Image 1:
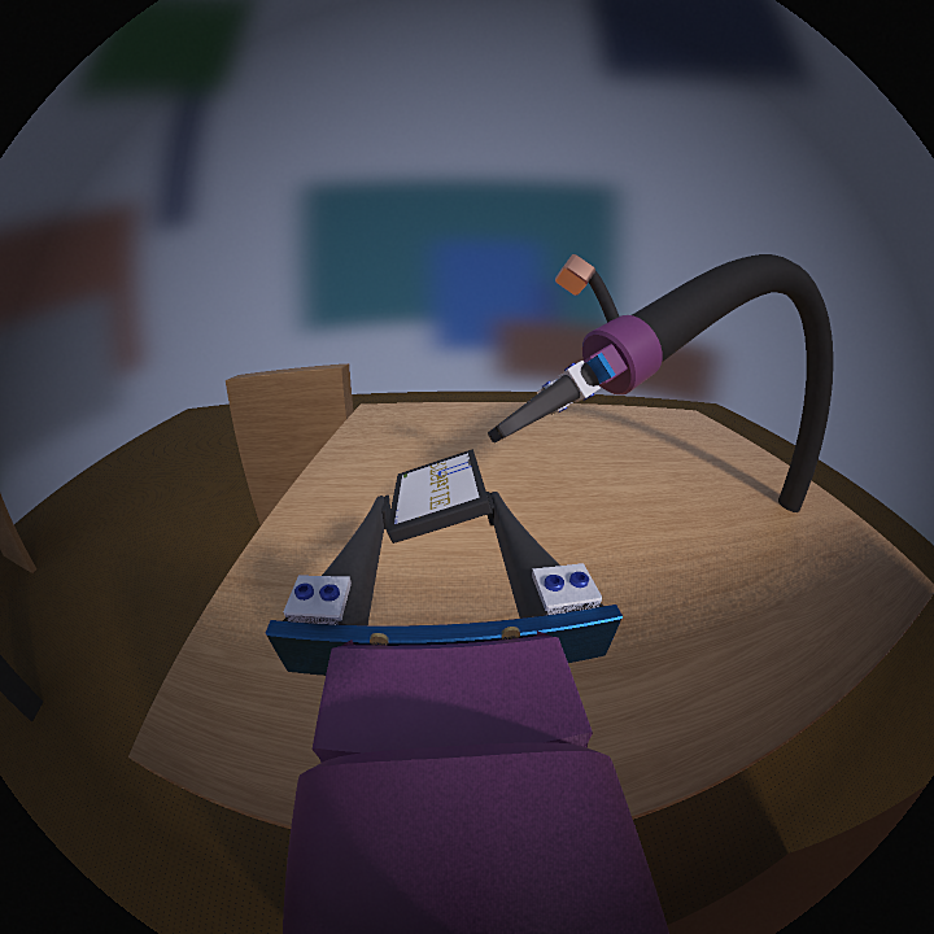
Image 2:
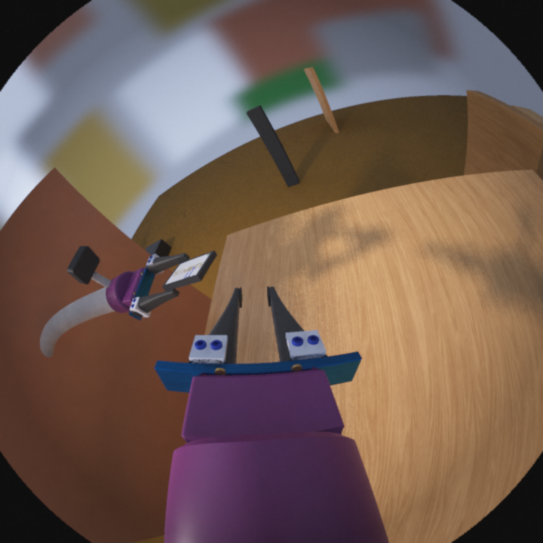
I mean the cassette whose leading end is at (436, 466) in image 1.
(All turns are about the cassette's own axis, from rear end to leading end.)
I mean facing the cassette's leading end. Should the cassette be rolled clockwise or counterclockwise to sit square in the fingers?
Counterclockwise
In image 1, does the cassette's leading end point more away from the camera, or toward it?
Away
